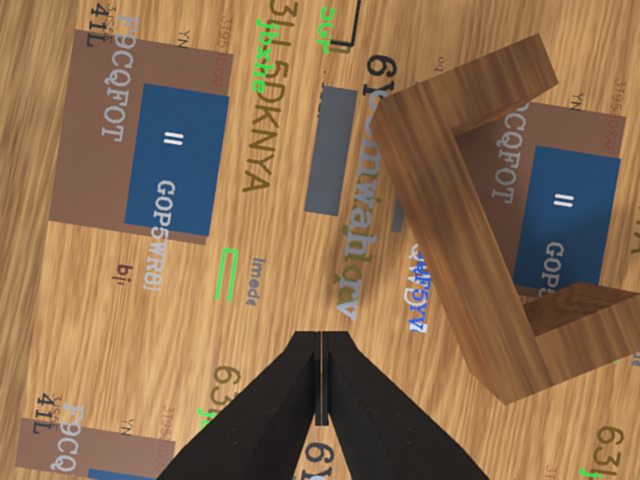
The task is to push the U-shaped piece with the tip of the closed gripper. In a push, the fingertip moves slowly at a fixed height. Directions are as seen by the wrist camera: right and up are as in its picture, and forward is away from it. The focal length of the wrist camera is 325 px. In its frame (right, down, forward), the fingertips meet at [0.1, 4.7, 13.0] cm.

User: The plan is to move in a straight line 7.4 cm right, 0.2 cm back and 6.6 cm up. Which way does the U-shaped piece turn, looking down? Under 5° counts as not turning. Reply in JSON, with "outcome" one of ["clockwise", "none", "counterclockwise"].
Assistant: {"outcome": "clockwise"}

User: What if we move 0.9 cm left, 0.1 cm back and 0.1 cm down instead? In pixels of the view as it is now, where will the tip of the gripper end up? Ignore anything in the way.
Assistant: [299, 362]

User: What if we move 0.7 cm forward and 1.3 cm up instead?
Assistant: [321, 321]

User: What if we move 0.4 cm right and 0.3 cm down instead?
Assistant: [331, 364]

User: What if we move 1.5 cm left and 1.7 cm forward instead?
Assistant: [287, 344]

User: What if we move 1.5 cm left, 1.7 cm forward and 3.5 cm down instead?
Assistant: [289, 423]
